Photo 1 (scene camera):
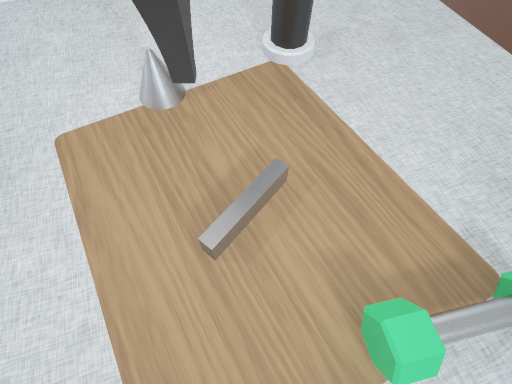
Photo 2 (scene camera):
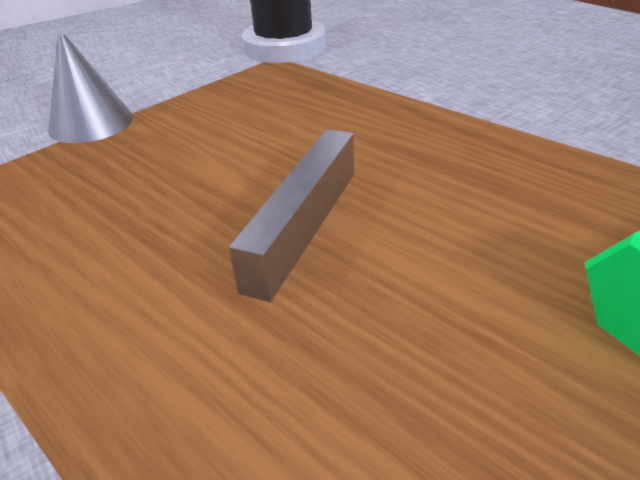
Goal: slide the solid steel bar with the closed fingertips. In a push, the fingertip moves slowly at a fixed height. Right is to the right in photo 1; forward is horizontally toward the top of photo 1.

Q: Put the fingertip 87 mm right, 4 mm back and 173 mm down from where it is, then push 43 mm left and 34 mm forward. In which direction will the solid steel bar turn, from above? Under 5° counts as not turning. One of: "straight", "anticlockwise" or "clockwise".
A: anticlockwise
